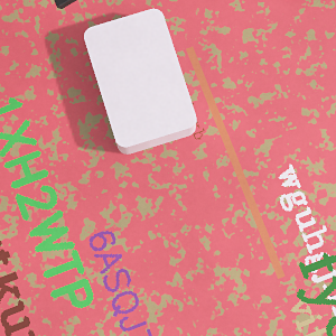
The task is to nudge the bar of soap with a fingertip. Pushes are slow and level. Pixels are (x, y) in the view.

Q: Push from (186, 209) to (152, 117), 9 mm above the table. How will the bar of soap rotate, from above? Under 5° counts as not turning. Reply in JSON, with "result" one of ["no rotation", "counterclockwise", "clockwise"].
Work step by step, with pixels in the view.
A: In the view, it goes mostly up.
The center of mass is at (140, 81).
The push's line passes through the center of mass.
Pushing up, through the center of mass, slides it with almost no turn.
Answer: {"result": "no rotation"}
